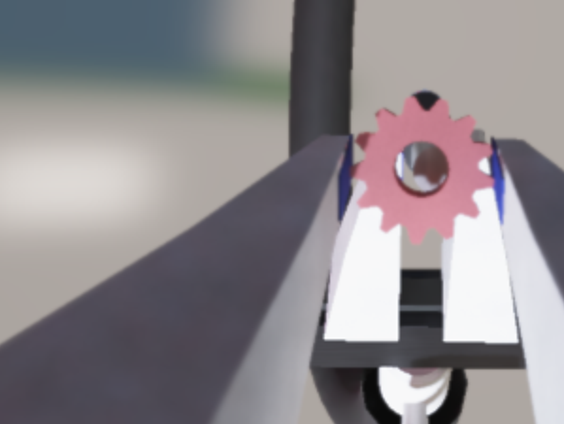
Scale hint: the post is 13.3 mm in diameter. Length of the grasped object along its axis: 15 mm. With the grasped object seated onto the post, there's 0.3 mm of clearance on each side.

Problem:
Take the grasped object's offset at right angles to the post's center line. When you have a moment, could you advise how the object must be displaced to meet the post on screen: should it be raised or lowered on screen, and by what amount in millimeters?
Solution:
Lowered, 2.3 mm
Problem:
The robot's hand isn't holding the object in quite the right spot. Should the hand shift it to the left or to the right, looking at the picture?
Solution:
It should shift it to the right.
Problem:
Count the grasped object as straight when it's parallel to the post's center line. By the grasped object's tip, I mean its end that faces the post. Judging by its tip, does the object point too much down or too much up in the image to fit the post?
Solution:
down
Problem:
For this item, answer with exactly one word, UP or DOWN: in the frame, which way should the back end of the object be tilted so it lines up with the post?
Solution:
DOWN
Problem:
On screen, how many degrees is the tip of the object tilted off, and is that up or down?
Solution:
9°, down
